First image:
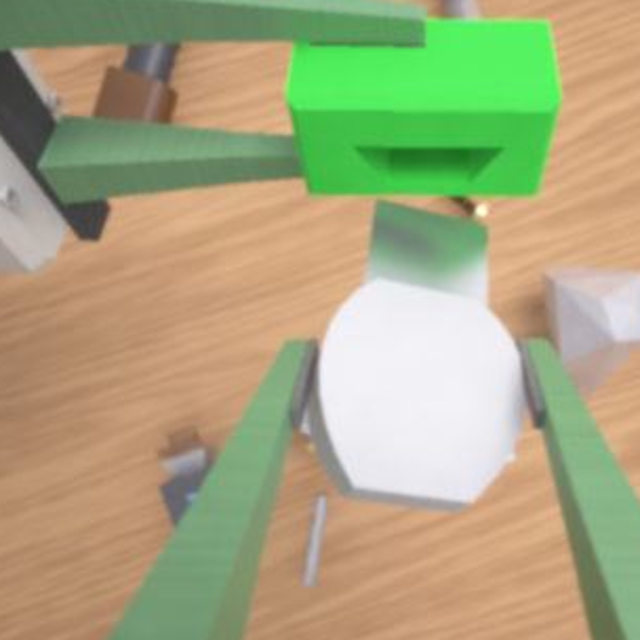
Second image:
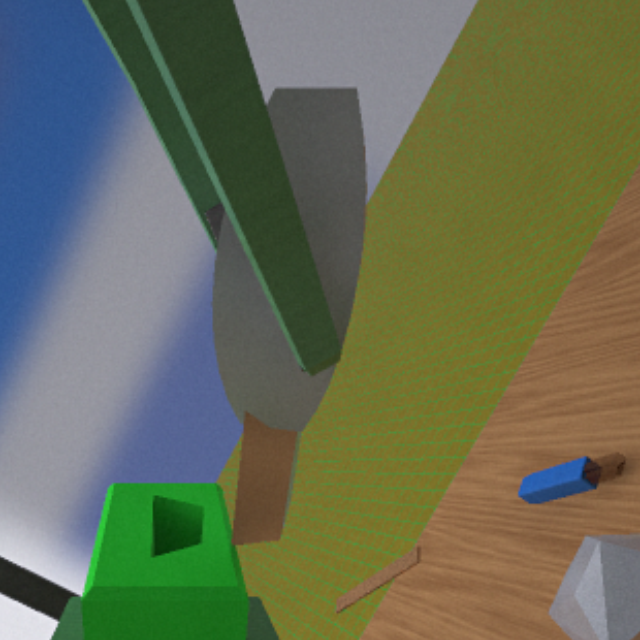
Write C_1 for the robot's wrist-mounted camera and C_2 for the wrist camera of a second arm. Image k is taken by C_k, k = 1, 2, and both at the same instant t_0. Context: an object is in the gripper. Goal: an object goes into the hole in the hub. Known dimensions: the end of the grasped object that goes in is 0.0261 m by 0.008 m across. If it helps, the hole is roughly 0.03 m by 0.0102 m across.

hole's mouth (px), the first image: (428, 166)
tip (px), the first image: (427, 222)
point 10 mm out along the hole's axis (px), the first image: (428, 203)
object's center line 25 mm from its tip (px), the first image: (420, 317)
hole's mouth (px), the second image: (178, 522)
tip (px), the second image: (264, 519)
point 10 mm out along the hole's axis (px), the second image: (179, 472)
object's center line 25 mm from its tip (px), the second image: (282, 385)
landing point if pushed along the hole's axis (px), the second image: (264, 522)
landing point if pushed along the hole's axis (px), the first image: (427, 219)
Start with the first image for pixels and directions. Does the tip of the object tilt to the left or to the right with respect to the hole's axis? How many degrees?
4° right
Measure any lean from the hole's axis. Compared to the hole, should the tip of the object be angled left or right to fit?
Left.
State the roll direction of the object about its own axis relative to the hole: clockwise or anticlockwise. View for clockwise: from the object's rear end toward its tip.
clockwise
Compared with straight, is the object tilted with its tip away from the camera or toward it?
It's tilted with its tip toward the camera.
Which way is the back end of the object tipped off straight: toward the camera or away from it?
The back end is tipped away from the camera.
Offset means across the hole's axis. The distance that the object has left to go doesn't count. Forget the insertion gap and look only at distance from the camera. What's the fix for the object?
Move it toward the camera.
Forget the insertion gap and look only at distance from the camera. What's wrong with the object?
Too far from the camera.
